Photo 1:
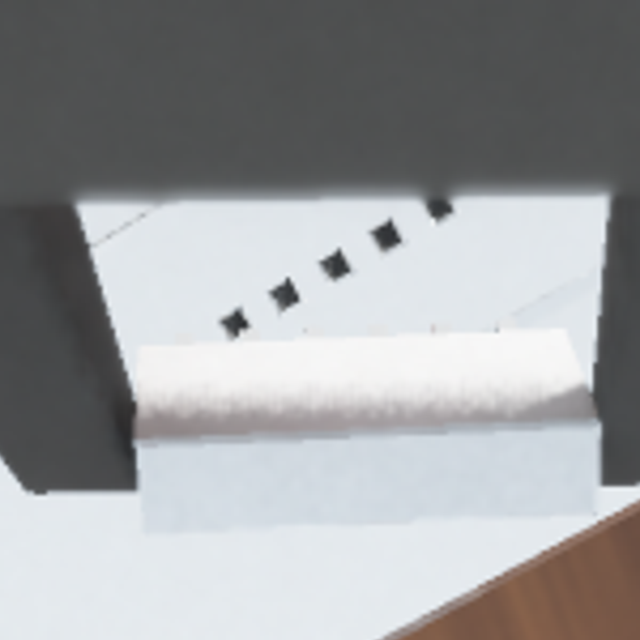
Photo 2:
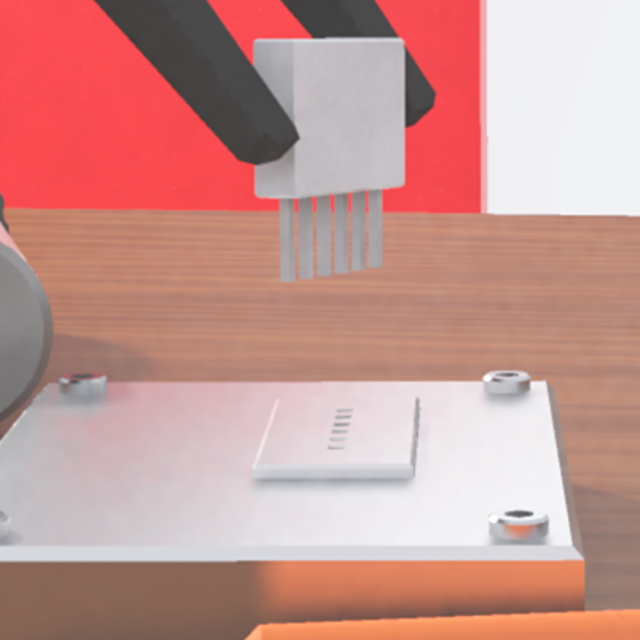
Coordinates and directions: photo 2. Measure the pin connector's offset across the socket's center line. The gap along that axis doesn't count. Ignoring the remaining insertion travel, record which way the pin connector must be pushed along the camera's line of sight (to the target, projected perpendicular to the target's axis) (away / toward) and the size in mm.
Away, 1 mm
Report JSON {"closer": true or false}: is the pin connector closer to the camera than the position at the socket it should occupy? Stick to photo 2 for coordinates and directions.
{"closer": true}
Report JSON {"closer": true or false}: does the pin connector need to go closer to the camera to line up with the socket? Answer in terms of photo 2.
{"closer": false}
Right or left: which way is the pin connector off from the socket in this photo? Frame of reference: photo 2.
It's off to the left.
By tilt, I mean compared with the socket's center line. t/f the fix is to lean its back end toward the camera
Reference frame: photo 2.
true
